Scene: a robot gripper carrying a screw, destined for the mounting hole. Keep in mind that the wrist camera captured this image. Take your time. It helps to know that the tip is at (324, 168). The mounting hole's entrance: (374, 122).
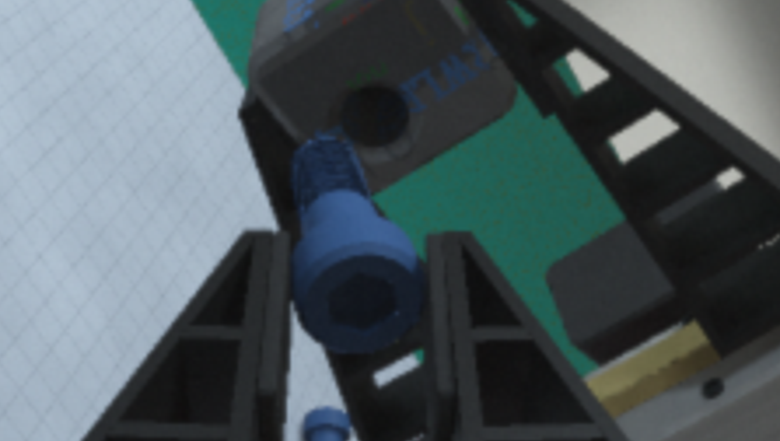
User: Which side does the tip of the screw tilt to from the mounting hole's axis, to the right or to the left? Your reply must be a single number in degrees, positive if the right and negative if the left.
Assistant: -9

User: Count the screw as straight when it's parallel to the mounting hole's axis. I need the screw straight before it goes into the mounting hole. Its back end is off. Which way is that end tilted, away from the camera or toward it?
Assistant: Toward the camera.

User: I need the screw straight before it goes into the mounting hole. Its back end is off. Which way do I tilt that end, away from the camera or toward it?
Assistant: Away from the camera.
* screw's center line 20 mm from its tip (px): (341, 229)
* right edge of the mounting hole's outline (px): (409, 123)
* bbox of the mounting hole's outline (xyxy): [338, 90, 409, 153]
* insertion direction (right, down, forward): [-0.01, -0.41, 0.91]
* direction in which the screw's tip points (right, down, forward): [-0.17, -0.35, 0.92]
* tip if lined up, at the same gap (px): (375, 167)
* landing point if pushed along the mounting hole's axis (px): (326, 123)
